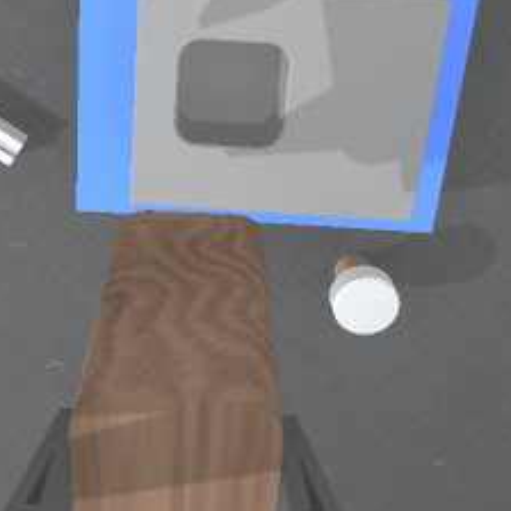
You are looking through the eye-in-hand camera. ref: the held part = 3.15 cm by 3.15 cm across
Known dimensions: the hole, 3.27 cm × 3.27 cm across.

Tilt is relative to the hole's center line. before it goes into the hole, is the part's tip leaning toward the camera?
yes
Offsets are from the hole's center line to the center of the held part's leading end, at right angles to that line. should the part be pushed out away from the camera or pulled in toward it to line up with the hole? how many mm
pulled in toward the camera, 18.9 mm
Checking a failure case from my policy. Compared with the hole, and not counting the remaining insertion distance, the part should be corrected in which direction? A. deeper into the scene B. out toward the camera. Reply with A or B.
B
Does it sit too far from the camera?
Yes.
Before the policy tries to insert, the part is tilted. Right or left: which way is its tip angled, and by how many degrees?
Right, 2 degrees
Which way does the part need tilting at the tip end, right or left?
Left
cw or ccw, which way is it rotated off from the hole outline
ccw
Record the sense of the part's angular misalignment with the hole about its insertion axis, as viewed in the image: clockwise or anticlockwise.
anticlockwise
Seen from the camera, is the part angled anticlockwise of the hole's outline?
Yes
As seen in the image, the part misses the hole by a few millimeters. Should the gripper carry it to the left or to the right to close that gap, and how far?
To the right, 14.0 mm
